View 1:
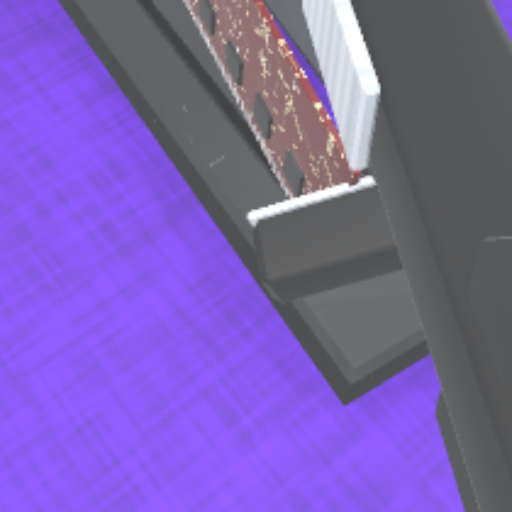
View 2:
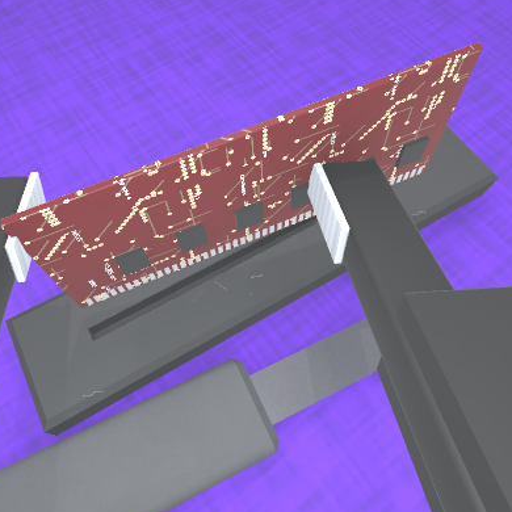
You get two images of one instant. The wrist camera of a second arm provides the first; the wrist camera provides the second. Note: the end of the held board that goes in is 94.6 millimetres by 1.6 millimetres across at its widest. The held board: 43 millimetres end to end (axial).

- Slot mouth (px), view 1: (227, 108)
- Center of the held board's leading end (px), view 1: (232, 86)
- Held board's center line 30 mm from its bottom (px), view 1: (237, 8)
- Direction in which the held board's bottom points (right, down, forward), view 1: [0.02, 0.58, 0.81]
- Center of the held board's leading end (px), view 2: (259, 235)
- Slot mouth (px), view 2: (257, 247)
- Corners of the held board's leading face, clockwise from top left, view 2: (90, 299), (413, 171), (416, 175), (91, 305)
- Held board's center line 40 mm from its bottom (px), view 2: (254, 138)
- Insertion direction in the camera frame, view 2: [-0.01, 0.50, 0.87]
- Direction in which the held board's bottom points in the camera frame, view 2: [0.10, 0.52, 0.85]
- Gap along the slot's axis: 9 mm
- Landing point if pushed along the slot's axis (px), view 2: (256, 249)
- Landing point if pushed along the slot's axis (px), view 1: (230, 109)

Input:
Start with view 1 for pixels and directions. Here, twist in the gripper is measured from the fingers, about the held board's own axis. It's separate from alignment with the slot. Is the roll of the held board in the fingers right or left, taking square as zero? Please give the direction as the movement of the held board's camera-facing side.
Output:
Right

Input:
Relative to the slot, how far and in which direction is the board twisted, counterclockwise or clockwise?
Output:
It's twisted 8° clockwise.

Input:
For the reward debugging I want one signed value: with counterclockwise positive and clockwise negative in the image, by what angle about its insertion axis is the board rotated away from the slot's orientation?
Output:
-8°

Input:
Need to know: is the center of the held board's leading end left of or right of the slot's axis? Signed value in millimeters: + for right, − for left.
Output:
1

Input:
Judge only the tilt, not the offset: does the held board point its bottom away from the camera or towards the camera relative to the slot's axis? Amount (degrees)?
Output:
Away, 6 degrees

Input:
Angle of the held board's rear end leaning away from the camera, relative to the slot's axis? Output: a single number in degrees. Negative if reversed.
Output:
-6
